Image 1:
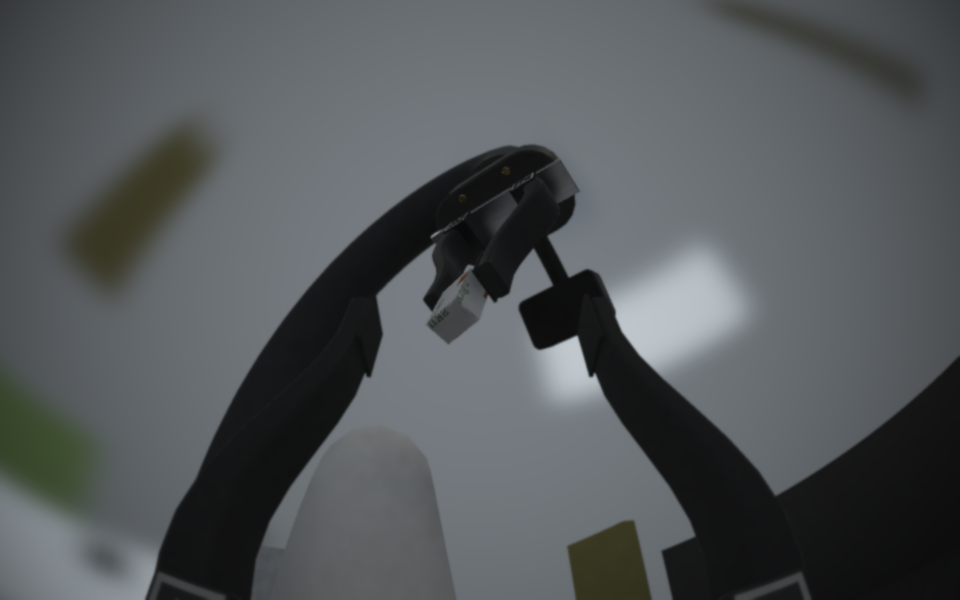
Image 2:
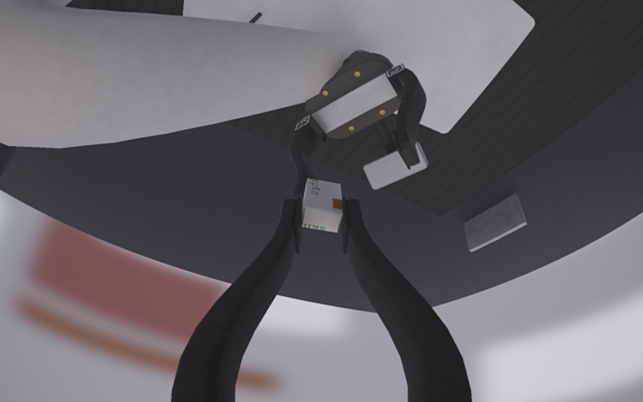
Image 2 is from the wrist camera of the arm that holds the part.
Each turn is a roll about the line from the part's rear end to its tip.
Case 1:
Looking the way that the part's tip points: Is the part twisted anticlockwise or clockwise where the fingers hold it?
Clockwise

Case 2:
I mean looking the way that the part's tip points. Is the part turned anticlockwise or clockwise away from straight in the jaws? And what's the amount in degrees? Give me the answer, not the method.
Clockwise, 11.9°
